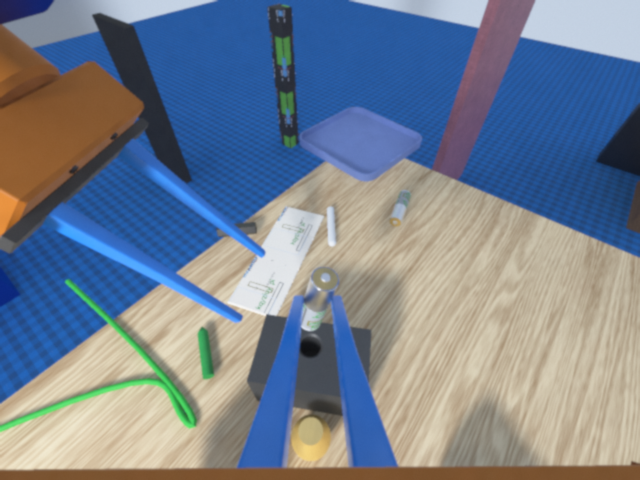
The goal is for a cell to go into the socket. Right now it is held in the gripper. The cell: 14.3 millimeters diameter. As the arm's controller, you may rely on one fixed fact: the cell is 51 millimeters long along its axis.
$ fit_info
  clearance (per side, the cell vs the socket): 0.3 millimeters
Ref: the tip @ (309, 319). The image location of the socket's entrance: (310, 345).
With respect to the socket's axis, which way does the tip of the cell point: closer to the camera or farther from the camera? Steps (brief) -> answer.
Tip at (309, 319)
50 mm back along its center line: (325, 278)
If it were straight, that would be at (307, 273)
The difference has a component of 4.6 px closer to the camera
At about 1.68 px/mm, that's 4.6 / 1.68 = 2.7 mm
Its back end leans asin(2.7 / 50) = 3° that way, so its tip points farther from the camera
Answer: Farther

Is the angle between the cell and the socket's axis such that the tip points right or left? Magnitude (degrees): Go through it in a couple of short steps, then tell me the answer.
Tip at (309, 319)
50 mm back along its center line: (325, 278)
If it were straight, that would be at (307, 273)
The difference has a component of 17.4 px right
At about 2.01 px/mm, that's 17.4 / 2.01 = 8.7 mm
Its back end leans asin(8.7 / 50) = 10° that way, so its tip points left
Answer: 10° left

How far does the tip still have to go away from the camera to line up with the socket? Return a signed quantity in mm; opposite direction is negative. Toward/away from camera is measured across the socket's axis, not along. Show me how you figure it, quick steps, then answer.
Tip at (309, 319), socket at (310, 345)
Gap along the axis ≈ 32.3 mm
Pushed straight in, it lands at (310, 341)
Its miss has a component of 4.4 px farther from the camera
Scale that way ≈ 1.4 px/mm
Offset = 4.4 / 1.4 = 3.1 mm
Answer: -3.1
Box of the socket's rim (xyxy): [299, 335, 321, 356]
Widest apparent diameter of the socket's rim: 22 px
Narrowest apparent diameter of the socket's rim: 21 px
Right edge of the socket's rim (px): (321, 345)
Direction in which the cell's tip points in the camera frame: [-0.18, 0.61, 0.77]
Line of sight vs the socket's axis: 22°
